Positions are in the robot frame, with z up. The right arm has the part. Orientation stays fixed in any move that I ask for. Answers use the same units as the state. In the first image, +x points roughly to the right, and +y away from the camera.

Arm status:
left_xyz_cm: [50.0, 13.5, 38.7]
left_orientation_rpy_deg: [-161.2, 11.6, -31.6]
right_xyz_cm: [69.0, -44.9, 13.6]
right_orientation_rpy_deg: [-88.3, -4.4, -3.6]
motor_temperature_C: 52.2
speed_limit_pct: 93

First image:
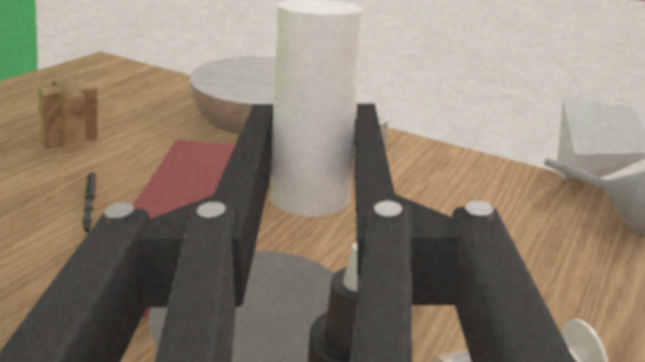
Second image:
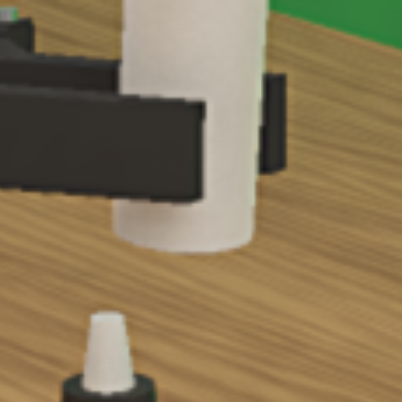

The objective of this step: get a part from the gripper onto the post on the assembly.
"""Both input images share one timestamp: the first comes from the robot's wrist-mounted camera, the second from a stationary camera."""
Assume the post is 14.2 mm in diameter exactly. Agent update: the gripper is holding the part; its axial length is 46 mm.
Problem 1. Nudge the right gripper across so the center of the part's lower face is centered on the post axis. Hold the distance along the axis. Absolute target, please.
[70.2, -45.5, 13.6]
